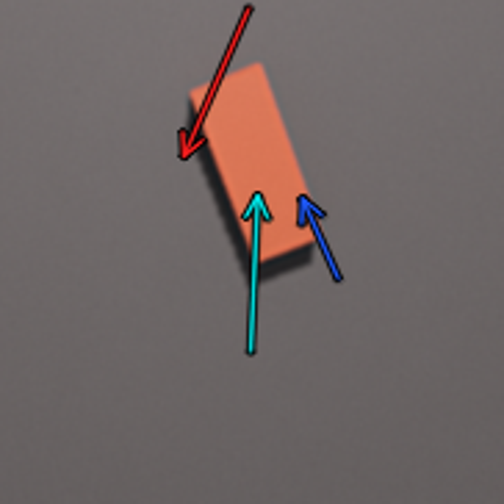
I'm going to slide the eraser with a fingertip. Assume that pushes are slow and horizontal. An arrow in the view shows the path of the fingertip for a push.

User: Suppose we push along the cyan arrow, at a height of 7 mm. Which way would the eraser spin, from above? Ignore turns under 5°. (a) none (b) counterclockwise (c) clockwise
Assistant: a
